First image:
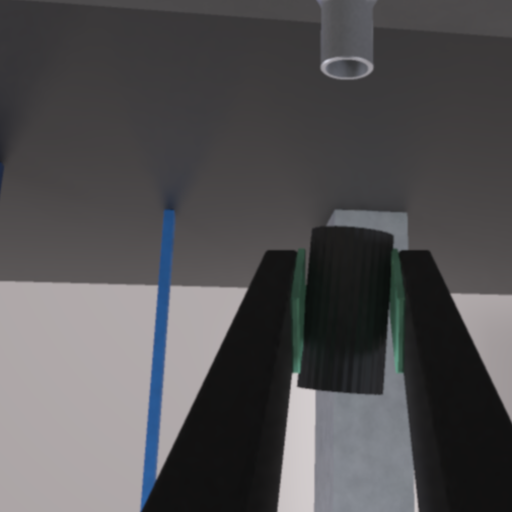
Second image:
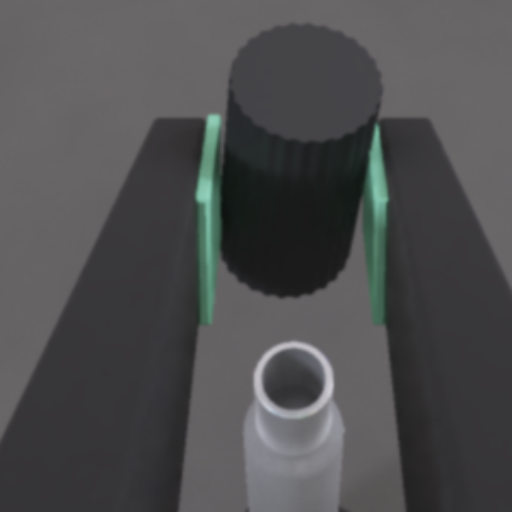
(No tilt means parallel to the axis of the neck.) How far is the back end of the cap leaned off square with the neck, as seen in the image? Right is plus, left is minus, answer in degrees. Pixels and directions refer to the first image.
-5°
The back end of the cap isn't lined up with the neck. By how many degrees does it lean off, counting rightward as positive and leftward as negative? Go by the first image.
-5°
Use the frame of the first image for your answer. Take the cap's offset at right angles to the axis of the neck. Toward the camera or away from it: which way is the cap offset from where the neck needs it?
Away
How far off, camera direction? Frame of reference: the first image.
3 mm too far from the camera.
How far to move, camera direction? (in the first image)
3 mm toward the camera.
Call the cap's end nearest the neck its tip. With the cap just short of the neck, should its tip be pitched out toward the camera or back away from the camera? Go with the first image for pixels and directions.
Back away from the camera
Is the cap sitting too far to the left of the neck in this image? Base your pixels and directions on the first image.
No
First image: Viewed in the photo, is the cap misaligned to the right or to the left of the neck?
Right
